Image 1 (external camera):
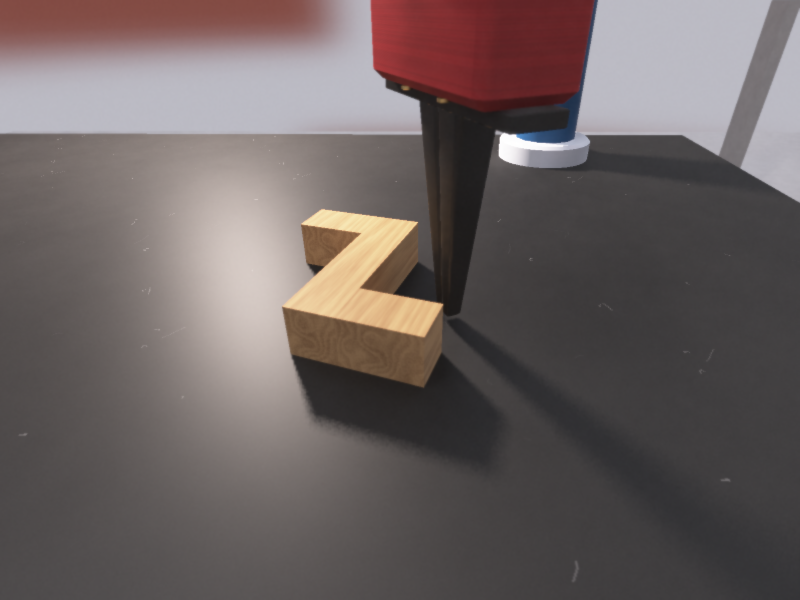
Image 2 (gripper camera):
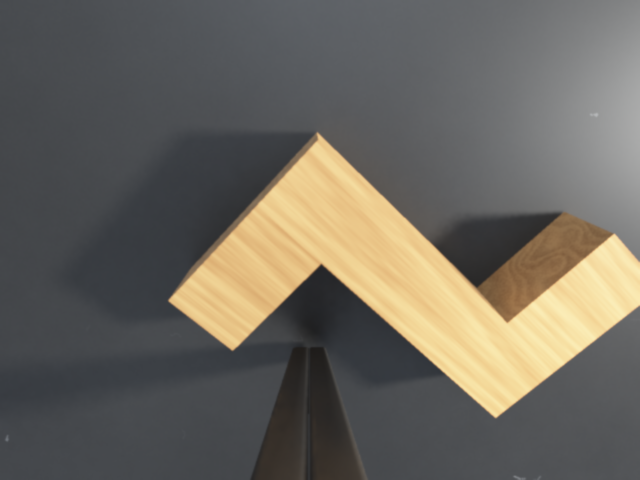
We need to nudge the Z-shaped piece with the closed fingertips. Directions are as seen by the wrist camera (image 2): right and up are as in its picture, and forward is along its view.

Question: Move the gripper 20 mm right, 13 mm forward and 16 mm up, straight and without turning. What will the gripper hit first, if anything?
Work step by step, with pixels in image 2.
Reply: Path of the gripper's tip: (309, 354) to (359, 306)
Height above the table: 4 mm to -13 mm
After 9 mm, a finger hits the table at (336, 346).
Answer: The table
